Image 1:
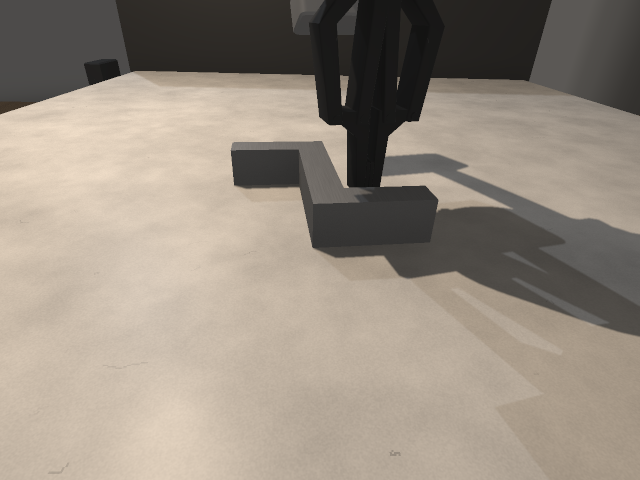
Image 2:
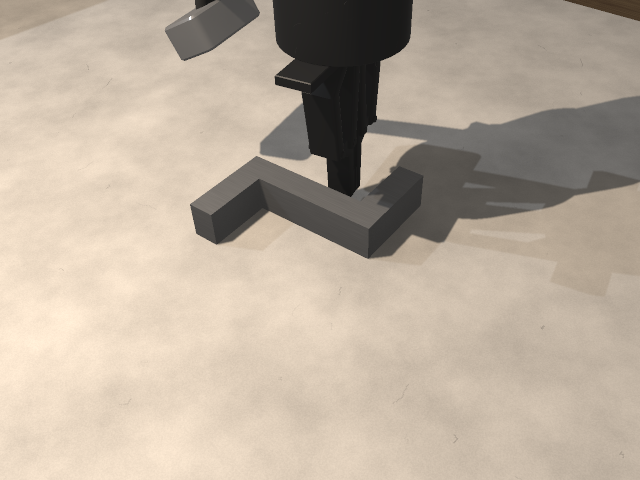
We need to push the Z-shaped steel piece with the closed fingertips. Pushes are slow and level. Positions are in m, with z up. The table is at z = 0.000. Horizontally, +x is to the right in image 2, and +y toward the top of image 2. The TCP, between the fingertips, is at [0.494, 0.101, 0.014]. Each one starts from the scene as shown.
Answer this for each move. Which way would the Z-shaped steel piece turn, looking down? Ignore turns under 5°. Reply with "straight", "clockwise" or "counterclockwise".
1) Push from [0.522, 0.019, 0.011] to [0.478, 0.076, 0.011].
counterclockwise
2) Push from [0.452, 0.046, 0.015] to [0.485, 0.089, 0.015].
counterclockwise
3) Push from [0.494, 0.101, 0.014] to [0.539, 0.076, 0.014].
clockwise
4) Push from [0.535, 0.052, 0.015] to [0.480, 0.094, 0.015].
counterclockwise
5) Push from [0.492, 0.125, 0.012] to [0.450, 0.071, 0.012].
counterclockwise
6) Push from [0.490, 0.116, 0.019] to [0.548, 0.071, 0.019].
clockwise
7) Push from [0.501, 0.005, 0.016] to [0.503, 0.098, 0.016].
counterclockwise
